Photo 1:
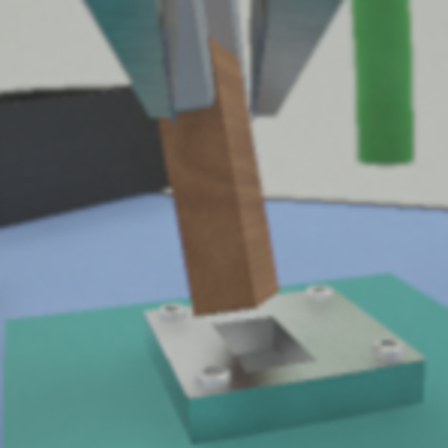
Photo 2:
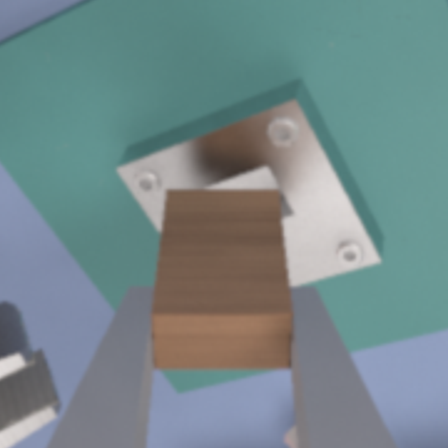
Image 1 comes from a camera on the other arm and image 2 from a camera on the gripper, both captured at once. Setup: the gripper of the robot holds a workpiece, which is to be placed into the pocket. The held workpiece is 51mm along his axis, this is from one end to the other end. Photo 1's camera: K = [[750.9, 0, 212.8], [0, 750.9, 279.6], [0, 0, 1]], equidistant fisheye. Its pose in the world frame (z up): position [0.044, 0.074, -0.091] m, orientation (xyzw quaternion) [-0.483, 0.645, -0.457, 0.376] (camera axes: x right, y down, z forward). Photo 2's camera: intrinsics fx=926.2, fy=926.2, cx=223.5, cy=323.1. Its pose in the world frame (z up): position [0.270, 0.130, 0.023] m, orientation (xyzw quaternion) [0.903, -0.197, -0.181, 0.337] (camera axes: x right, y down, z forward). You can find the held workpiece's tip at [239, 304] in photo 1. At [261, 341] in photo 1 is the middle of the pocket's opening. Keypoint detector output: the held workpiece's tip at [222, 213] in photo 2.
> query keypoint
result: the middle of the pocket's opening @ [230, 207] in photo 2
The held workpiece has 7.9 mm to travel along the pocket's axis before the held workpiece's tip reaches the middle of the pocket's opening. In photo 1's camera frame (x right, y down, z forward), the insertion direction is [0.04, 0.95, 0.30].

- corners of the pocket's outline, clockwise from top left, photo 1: [211, 323], [273, 315], [318, 361], [246, 372]
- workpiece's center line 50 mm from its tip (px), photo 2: [222, 339]
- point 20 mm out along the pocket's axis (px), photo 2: [213, 262]
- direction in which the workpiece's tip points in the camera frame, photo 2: [0.00, -0.55, 0.84]
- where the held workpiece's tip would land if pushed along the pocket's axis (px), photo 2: [229, 193]
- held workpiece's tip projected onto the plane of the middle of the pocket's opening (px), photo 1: [241, 341]
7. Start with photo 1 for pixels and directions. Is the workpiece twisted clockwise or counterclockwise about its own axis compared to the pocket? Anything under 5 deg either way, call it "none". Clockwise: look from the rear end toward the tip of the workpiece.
clockwise
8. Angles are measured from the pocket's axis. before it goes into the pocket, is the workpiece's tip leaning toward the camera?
yes
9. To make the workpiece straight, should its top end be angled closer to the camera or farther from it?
It should be angled closer to the camera.
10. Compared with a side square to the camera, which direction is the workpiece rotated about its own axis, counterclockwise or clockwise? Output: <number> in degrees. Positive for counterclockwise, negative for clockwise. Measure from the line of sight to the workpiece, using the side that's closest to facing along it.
-14
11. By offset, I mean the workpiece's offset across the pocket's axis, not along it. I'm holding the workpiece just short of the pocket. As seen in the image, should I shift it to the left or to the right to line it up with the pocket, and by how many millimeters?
To the right, 4.1 mm
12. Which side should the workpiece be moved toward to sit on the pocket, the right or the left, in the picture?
right
